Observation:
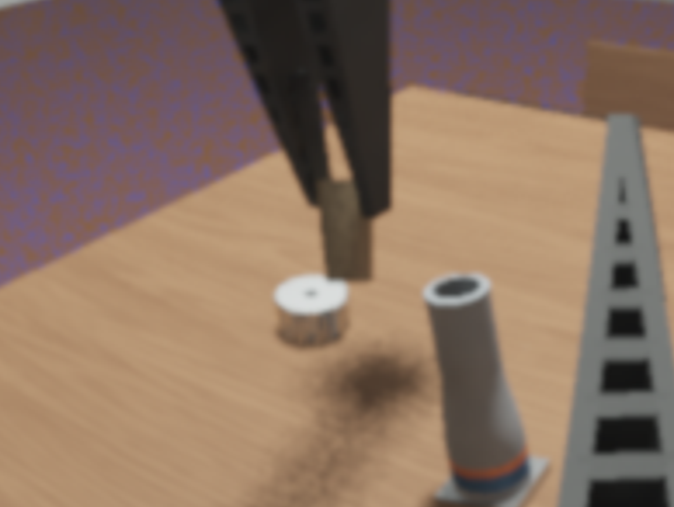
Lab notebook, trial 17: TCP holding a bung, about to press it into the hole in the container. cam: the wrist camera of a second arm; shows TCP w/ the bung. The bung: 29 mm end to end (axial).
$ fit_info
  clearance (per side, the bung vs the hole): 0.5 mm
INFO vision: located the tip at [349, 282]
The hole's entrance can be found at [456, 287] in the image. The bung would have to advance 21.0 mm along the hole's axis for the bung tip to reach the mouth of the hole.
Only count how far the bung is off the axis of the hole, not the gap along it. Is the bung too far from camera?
No
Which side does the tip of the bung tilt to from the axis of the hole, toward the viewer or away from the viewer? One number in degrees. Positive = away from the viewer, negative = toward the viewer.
-22.4
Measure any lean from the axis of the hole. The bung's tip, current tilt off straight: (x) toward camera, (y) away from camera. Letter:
x
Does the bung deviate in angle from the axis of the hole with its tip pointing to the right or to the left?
left
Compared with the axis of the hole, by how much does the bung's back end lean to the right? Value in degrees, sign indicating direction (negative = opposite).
8.1
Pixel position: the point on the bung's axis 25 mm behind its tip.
[345, 194]
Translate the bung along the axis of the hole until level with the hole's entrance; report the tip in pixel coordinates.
[364, 346]
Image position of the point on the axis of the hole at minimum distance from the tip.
[445, 227]
